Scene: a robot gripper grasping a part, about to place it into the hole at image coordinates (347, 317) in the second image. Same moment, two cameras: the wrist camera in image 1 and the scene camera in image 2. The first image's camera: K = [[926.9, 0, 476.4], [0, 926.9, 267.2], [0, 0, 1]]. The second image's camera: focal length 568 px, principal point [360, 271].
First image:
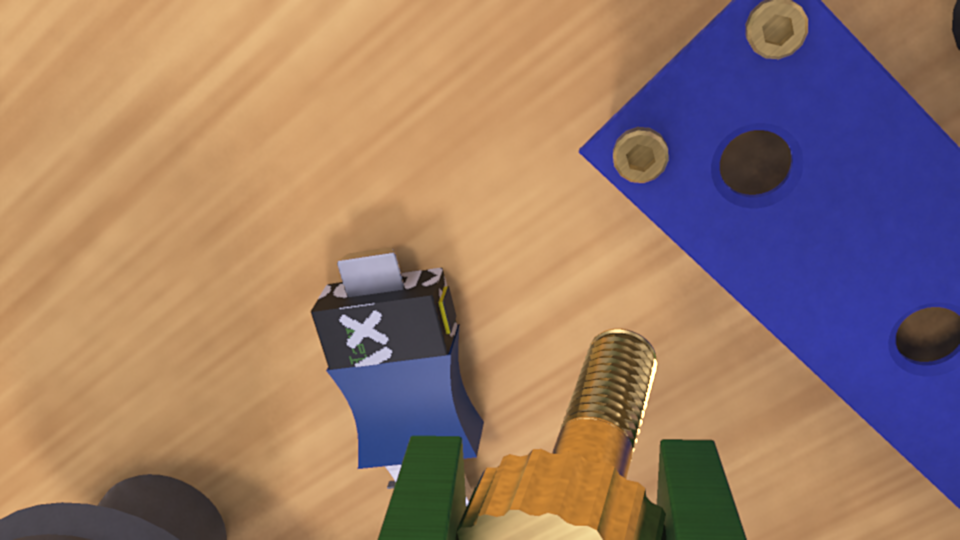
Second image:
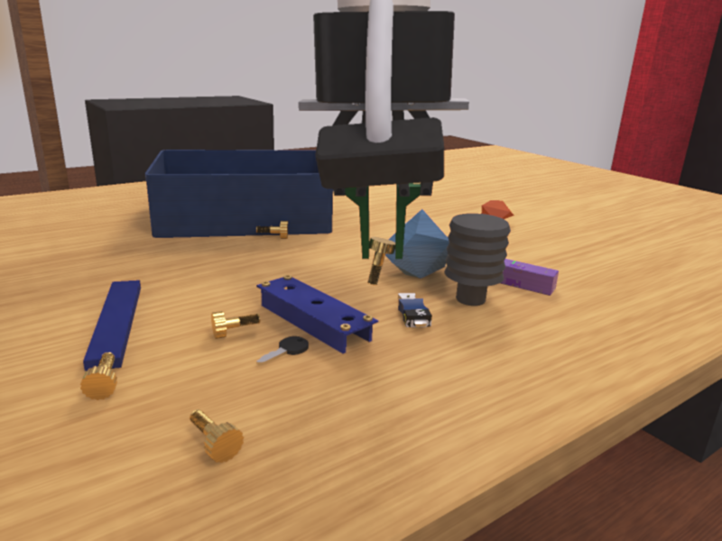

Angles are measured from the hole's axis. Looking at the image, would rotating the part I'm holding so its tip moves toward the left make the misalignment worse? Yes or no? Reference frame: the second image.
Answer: Yes

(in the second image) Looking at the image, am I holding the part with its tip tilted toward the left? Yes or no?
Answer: Yes

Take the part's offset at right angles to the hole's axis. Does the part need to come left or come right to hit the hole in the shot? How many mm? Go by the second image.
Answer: Left, 16.7 mm

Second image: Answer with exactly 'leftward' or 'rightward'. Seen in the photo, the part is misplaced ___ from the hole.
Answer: rightward

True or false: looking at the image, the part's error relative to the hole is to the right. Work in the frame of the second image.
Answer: True

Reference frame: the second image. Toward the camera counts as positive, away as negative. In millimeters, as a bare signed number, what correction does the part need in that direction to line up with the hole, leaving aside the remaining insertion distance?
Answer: 15.4

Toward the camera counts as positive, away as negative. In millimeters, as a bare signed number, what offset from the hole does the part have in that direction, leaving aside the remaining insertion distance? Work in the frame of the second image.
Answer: -15.4

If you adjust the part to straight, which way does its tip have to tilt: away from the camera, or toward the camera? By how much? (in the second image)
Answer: Away from the camera, 8.8 degrees

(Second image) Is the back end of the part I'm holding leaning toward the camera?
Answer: No.
